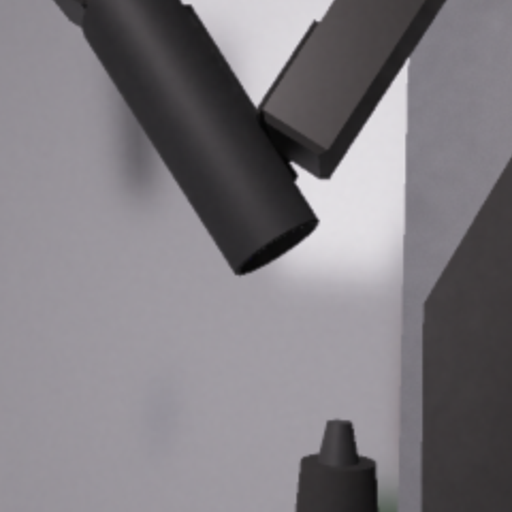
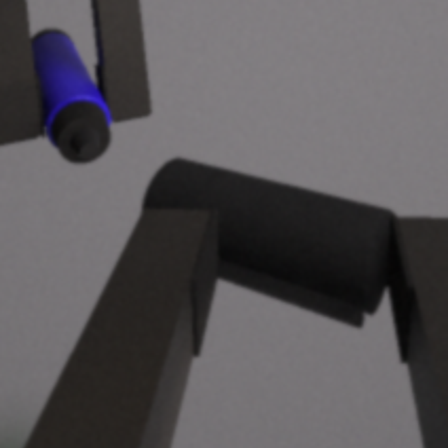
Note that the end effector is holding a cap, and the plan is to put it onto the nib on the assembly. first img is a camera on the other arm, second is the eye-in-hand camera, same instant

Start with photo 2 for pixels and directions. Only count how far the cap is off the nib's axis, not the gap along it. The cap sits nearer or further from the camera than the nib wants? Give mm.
Further, 4.0 mm.

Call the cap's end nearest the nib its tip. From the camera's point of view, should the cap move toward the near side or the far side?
Toward the near side.

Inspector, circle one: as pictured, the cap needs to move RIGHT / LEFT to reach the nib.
Left

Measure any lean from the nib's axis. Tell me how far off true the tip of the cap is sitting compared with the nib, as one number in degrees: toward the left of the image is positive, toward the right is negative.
33°

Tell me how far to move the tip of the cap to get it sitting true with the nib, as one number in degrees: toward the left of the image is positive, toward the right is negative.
-33°

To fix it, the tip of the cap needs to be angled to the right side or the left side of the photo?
It needs to be angled to the right side.
